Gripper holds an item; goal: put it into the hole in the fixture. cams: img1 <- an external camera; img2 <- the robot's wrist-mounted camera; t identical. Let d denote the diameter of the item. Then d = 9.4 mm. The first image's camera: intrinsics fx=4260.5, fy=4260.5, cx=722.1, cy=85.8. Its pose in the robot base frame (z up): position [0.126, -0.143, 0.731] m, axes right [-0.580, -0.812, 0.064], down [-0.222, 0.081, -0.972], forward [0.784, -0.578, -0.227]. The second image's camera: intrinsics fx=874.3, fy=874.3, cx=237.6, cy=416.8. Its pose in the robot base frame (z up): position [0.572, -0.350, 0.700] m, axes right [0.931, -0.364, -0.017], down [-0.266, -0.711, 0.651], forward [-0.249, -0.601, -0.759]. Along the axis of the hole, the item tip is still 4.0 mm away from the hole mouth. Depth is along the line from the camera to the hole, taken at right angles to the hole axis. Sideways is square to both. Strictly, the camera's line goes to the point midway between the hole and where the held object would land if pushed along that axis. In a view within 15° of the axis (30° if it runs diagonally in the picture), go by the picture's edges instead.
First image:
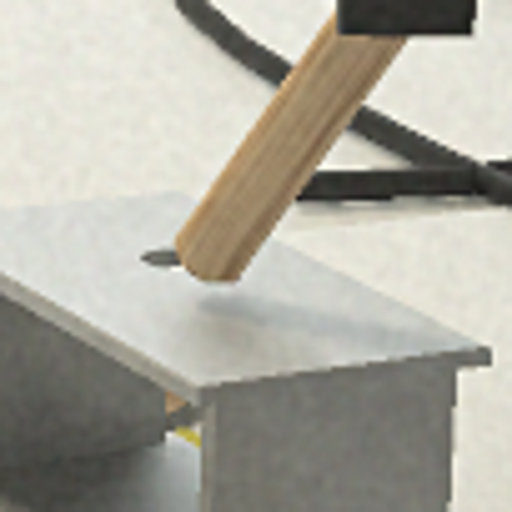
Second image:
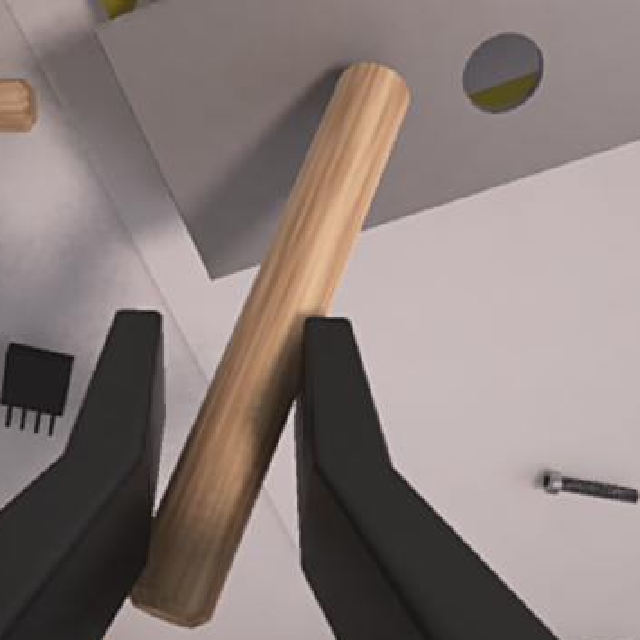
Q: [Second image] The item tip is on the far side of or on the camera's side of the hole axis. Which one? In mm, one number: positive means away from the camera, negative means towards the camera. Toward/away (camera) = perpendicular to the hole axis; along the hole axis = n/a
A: -8.8

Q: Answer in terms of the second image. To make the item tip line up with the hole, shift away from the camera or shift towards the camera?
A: away

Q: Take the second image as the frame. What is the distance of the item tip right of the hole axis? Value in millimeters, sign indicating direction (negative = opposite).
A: -14.6

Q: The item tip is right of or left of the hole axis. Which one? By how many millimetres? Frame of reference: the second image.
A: left, 14.6 mm

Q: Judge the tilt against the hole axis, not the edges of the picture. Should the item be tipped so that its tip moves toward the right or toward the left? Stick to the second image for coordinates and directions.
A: Its tip should move toward the left.

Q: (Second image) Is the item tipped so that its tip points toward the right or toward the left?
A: Its tip points toward the right.

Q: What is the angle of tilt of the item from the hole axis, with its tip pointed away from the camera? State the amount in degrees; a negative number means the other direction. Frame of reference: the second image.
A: -13.1

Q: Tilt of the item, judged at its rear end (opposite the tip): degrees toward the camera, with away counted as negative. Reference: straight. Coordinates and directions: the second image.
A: -13.1°
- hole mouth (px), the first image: (183, 259)
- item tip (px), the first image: (201, 265)
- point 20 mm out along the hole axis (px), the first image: (188, 107)
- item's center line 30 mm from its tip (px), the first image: (326, 88)
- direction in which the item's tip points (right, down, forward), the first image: [-0.55, 0.73, 0.40]
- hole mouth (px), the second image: (502, 74)
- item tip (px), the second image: (376, 84)
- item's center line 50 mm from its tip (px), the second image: (241, 420)
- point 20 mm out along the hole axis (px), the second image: (539, 135)
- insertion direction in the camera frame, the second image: [0.02, -0.65, 0.76]
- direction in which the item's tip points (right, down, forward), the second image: [0.35, -0.87, 0.35]
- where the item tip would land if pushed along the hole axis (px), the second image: (373, 73)
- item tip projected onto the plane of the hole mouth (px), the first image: (200, 296)
